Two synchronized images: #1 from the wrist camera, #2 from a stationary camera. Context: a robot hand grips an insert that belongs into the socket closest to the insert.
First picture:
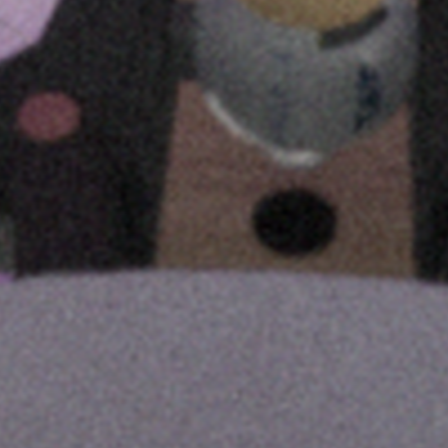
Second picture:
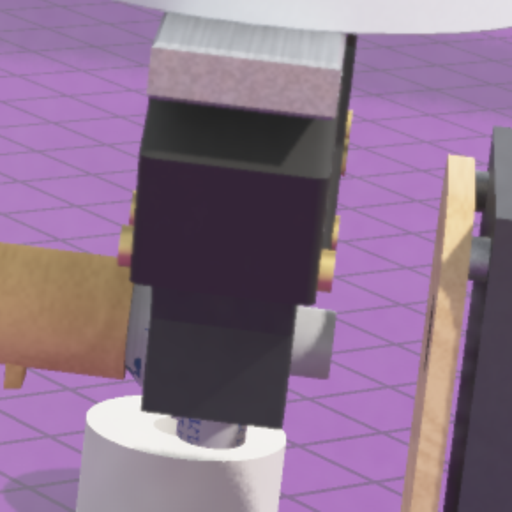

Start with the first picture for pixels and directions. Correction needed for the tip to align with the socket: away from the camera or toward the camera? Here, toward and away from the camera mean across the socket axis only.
Toward
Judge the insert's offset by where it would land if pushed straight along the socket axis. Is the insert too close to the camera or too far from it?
Too far
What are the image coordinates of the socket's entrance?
(295,221)
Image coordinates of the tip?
(299,139)
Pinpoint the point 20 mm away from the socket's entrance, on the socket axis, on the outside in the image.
(301,102)
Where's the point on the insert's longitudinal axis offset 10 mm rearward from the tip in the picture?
(303,73)
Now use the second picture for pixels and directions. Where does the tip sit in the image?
(332,345)
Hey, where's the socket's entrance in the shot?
(429,334)
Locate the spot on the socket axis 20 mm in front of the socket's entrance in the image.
(256,312)
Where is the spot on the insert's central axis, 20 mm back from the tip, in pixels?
(161,323)
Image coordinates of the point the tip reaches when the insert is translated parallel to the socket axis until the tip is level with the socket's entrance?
(426,357)
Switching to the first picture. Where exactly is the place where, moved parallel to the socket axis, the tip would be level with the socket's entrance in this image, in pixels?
(296,200)
